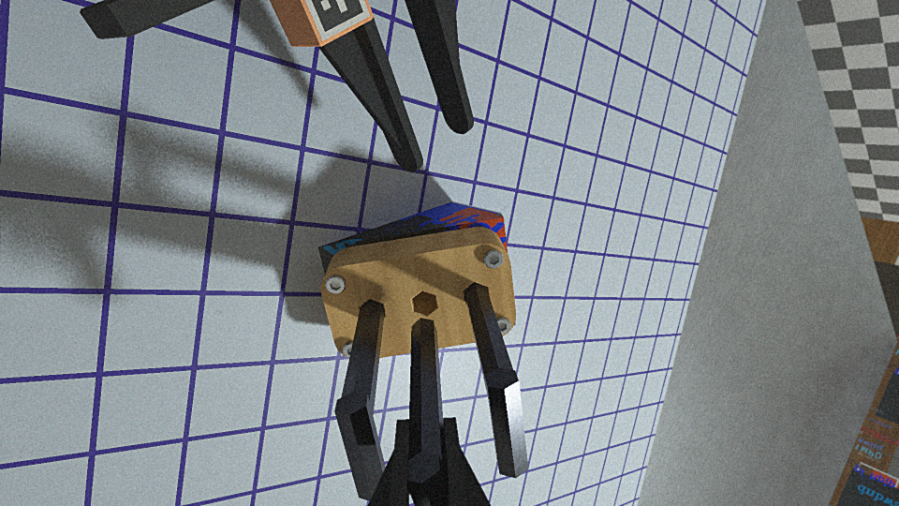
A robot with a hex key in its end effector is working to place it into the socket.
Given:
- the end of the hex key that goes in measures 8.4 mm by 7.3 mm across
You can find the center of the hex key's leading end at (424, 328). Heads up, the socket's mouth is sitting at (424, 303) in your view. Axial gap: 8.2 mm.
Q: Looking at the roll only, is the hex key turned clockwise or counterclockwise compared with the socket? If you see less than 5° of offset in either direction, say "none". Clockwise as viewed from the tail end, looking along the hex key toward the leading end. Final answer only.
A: counterclockwise

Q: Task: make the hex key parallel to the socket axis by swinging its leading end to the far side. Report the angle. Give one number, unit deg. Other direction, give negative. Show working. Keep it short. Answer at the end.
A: Leading end at (424, 328)
50 mm back along its center line: (426, 437)
If it were straight, that would be at (429, 437)
The difference has a component of 0.2 px to the far side
At about 3.55 px/mm, that's 0.2 / 3.55 = 0.1 mm
Its tail end leans asin(0.1 / 50) = 0° that way
So: 0

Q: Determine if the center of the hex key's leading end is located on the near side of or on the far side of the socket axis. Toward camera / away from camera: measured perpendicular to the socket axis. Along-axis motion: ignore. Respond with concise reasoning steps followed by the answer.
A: Leading end at (424, 328), socket at (424, 303)
Gap along the axis ≈ 8.2 mm
Pushed straight in, it lands at (423, 315)
Its miss has a component of 12.2 px to the far side
Scale that way ≈ 2.69 px/mm
Offset = 12.2 / 2.69 = 4.5 mm
So: far side

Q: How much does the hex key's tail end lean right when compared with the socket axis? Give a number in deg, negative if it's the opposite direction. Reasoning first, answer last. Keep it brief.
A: Leading end at (424, 328)
50 mm back along its center line: (426, 437)
If it were straight, that would be at (429, 437)
The difference has a component of 2.6 px left
At about 4.43 px/mm, that's 2.6 / 4.43 = 0.6 mm
Its tail end leans asin(0.6 / 50) = 1° that way, so its leading end points right
So: -1

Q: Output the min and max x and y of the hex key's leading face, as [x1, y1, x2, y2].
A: [413, 318, 434, 337]

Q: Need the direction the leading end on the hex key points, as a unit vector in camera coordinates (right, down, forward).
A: [-0.06, -0.36, 0.93]
